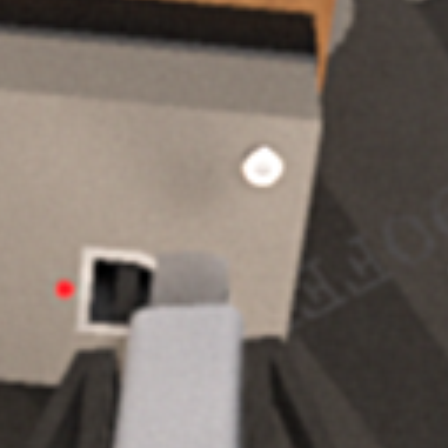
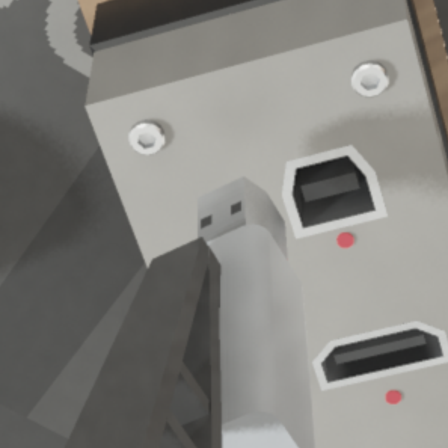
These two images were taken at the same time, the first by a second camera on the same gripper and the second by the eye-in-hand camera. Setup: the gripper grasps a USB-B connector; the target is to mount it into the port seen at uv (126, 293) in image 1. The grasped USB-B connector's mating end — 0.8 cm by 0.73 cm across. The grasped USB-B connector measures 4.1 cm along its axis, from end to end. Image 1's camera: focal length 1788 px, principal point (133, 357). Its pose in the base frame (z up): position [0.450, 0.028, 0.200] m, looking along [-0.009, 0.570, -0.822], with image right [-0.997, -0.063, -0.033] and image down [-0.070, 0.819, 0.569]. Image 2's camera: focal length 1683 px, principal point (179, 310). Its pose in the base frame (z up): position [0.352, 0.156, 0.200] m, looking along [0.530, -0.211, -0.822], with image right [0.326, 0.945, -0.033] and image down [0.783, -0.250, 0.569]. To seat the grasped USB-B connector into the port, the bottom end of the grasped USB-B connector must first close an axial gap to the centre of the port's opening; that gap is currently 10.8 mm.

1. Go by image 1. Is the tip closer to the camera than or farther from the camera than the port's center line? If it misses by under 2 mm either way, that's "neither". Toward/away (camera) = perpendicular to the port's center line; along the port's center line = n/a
Closer
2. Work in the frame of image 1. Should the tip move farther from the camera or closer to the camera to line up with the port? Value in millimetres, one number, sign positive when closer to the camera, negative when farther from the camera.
-8.7
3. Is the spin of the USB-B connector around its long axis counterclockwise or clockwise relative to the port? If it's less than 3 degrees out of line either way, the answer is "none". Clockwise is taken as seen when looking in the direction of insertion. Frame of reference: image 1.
Counterclockwise
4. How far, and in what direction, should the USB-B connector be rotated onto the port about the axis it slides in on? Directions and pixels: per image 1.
12 degrees clockwise
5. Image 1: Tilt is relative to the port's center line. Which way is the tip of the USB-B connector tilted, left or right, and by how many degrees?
Right, 2 degrees
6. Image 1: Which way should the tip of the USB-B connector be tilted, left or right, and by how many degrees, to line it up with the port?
Left, 2 degrees
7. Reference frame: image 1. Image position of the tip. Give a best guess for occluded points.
(195, 282)
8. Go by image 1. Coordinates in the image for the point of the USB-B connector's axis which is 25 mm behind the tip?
(183, 430)
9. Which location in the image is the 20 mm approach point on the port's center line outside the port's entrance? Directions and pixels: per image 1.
(119, 400)
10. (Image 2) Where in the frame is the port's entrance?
(330, 190)
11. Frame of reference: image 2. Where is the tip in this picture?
(236, 210)
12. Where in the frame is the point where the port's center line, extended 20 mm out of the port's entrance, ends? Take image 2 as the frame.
(338, 288)
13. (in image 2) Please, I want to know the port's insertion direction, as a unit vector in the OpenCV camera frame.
[0.03, -0.57, 0.82]
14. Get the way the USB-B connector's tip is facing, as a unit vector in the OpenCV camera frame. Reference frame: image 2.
[0.01, -0.60, 0.80]
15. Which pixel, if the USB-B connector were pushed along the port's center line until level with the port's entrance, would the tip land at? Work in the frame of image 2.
(237, 160)
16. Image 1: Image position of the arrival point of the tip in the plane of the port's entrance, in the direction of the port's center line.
(196, 228)
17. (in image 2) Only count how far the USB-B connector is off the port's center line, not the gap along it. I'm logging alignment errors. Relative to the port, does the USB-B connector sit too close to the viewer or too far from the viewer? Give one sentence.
It sits too close to the viewer.
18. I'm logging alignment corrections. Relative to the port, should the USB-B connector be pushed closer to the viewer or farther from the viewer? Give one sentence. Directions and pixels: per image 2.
It should be pushed farther from the viewer.
